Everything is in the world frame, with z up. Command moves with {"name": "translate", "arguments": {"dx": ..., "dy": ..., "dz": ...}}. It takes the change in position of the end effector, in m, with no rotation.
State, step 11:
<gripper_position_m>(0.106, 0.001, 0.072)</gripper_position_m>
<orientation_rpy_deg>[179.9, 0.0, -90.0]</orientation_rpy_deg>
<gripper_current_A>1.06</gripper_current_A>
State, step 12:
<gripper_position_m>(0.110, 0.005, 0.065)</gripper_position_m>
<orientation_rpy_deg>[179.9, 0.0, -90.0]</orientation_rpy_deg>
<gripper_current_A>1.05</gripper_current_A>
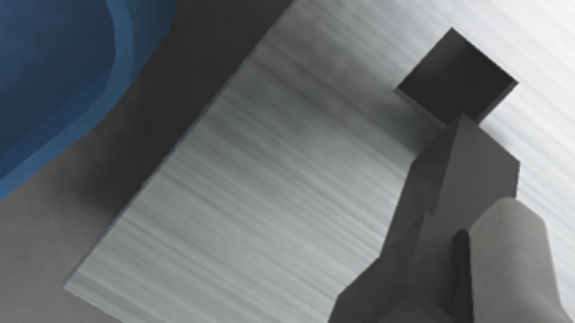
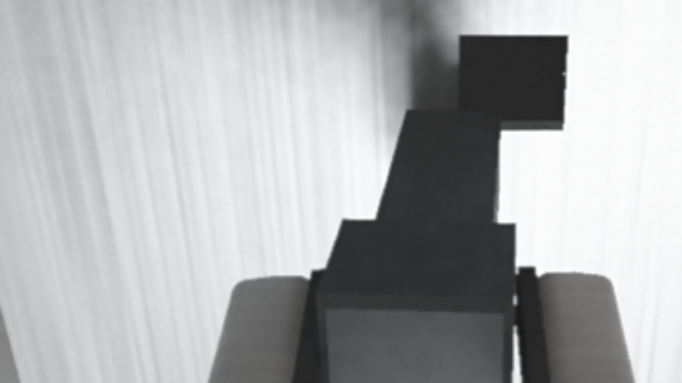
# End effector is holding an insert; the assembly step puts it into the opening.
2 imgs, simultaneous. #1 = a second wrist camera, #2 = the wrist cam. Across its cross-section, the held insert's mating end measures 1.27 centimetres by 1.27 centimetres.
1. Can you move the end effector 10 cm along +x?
{"name": "translate", "arguments": {"dx": 0.100, "dy": 0.000, "dz": 0.000}}

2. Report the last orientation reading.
[179.9, 0.0, -90.0]

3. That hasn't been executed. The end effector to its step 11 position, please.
{"name": "translate", "arguments": {"dx": -0.004, "dy": -0.004, "dz": 0.007}}

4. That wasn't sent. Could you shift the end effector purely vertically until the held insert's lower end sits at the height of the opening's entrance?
{"name": "translate", "arguments": {"dx": 0.000, "dy": 0.000, "dz": -0.003}}
